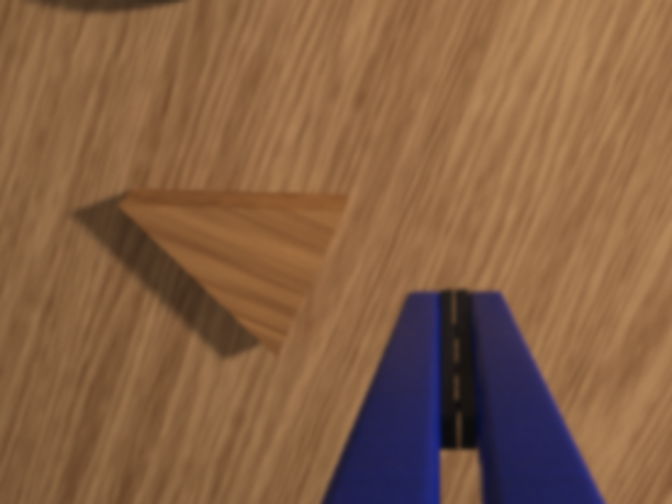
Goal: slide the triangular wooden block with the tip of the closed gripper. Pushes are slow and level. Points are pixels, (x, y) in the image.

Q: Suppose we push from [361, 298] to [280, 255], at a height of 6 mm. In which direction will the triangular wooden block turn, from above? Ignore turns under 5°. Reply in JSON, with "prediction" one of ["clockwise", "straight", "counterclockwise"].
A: {"prediction": "straight"}
